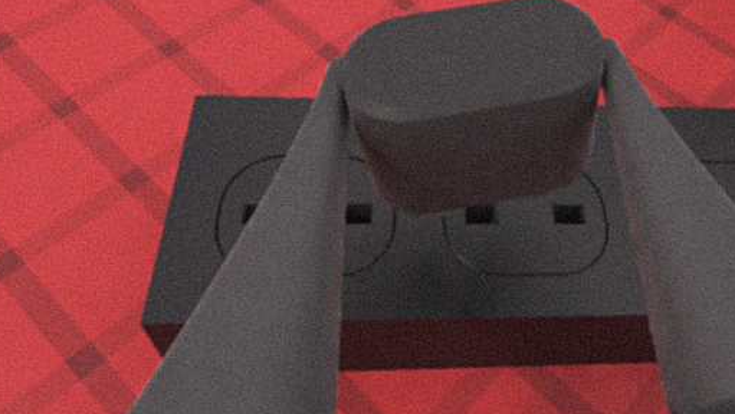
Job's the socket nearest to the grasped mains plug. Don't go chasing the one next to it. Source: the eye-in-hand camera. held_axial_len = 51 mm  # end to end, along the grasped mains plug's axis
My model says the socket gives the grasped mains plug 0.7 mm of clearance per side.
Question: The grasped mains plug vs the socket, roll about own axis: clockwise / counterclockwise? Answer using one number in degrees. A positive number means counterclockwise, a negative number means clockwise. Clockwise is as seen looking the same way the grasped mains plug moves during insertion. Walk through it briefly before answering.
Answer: Across its lower end, its midline runs from (423, 212) to (544, 190)
Matched to the socket, that would run from (422, 206) to (546, 196)
So it's rolled about 7° counterclockwise
=> 7

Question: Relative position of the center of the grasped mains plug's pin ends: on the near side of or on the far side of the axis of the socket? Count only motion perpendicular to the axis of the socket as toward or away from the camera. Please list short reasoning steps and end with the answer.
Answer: Lower end at (484, 201), socket at (525, 213)
Gap along the axis ≈ 11.3 mm
Pushed straight in, it lands at (478, 225)
Its miss has a component of 24.8 px to the near side
Scale that way ≈ 3.57 px/mm
Offset = 24.8 / 3.57 = 6.9 mm
=> Near side

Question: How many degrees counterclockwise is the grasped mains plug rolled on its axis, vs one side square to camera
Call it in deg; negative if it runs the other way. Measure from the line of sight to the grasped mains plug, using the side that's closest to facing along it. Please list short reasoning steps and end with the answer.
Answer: Across its lower end, its midline runs from (423, 212) to (544, 190)
Square to the camera, that would run from (422, 206) to (546, 196)
So it's rolled about 7° counterclockwise
=> 7

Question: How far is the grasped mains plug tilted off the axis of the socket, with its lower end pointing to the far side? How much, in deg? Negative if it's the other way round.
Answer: 3

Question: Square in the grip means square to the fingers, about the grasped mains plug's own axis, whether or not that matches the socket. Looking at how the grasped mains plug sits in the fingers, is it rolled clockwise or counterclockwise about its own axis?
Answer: Counterclockwise

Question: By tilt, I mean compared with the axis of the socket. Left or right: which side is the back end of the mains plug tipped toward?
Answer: Left

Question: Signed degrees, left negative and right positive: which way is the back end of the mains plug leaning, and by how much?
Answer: -9°

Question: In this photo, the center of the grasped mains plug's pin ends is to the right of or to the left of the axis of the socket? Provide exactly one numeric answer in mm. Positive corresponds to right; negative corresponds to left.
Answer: -10.1

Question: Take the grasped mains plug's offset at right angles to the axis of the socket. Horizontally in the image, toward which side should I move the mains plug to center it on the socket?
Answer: The right.

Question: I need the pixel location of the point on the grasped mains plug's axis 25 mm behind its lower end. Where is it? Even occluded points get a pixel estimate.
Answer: (479, 137)

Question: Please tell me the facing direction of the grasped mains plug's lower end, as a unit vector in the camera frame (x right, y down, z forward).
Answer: [0.04, 0.63, 0.78]

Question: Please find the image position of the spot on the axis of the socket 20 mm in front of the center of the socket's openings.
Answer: (540, 168)

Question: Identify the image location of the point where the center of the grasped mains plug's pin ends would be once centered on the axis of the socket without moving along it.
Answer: (533, 189)

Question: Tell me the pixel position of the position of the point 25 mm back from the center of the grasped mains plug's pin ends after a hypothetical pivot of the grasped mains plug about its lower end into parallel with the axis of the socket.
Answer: (499, 137)
